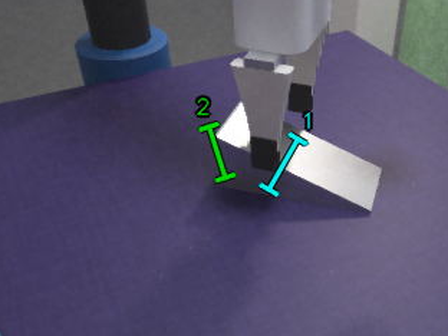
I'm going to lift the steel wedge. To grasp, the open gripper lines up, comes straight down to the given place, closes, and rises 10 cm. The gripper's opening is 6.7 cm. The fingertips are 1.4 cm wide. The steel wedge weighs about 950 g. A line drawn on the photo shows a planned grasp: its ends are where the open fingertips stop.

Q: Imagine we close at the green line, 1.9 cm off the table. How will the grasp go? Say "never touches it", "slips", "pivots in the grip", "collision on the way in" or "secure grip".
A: slips
